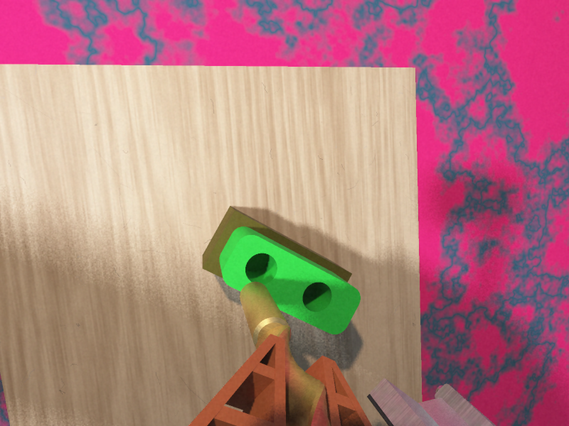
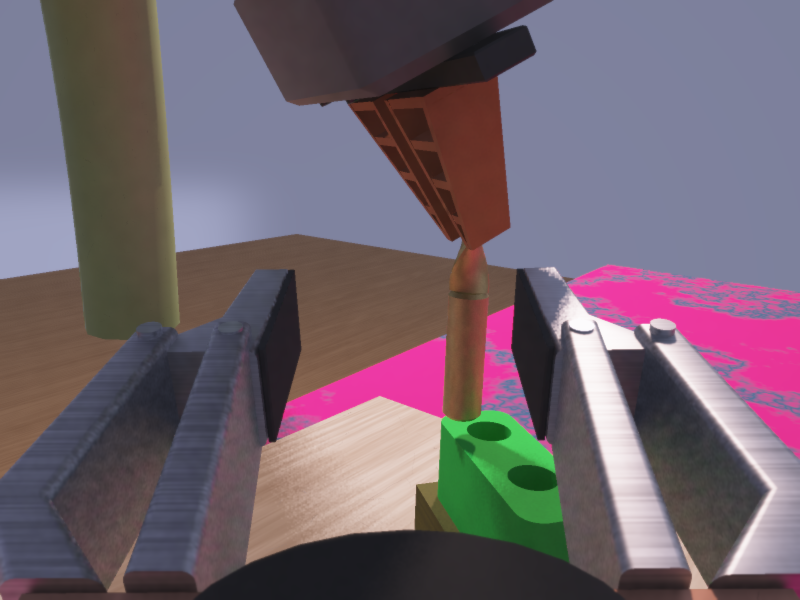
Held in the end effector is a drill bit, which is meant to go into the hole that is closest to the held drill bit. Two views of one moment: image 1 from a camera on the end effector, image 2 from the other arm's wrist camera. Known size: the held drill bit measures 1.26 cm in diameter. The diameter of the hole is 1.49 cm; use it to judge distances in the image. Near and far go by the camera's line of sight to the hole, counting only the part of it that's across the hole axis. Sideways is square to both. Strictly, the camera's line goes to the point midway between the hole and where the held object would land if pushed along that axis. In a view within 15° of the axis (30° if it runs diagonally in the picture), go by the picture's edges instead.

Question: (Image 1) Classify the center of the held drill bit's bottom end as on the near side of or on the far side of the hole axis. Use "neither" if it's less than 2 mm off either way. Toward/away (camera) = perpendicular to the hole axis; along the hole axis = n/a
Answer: Far side

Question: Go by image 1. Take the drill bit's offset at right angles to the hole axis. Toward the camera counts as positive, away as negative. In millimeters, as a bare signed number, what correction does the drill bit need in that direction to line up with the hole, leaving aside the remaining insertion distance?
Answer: 6.3

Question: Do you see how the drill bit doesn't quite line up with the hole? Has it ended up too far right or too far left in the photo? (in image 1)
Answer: It's ended up too far left.

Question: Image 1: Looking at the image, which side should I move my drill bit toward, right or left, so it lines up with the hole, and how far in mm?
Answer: Right, 8.5 mm
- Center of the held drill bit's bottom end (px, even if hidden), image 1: (253, 294)
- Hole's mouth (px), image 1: (261, 269)
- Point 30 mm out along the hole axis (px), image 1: (275, 289)
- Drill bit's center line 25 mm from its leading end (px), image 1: (263, 316)
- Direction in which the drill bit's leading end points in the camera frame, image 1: [-0.24, -0.10, 0.97]
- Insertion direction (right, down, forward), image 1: [-0.24, -0.10, 0.97]
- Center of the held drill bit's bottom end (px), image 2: (461, 415)
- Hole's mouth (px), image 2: (488, 431)
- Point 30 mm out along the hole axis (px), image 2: (494, 346)
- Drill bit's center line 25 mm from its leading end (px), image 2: (465, 342)
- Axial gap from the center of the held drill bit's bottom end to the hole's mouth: 7.1 mm
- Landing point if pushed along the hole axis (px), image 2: (460, 435)
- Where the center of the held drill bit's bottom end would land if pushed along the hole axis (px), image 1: (251, 289)

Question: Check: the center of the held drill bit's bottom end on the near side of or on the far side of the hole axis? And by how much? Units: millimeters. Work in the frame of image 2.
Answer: Near side, 4.9 mm

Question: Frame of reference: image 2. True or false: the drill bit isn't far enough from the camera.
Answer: True
